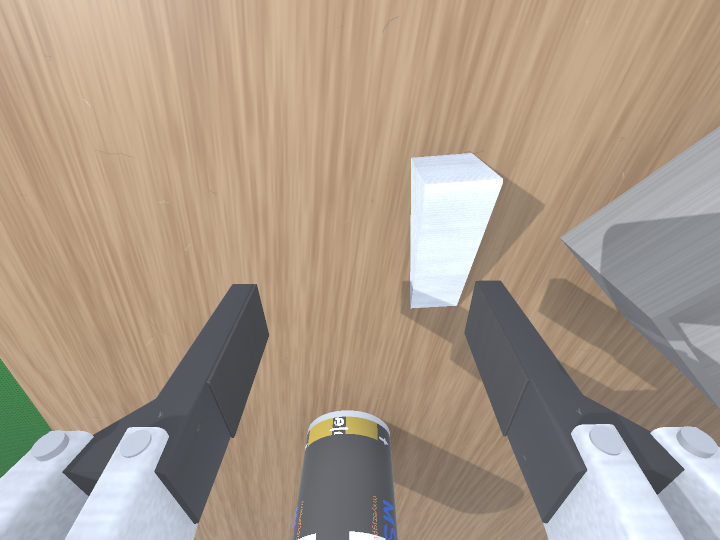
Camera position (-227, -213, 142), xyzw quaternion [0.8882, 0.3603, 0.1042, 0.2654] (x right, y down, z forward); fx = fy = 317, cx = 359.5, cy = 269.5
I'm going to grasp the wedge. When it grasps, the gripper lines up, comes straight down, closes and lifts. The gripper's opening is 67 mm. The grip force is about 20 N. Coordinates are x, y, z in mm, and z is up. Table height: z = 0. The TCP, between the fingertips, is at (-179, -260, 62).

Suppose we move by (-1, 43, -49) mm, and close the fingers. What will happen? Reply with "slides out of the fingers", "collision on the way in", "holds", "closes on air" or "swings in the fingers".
holds

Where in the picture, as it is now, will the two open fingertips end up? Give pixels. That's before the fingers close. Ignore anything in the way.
(355, 170) and (522, 167)

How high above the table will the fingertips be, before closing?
13 mm
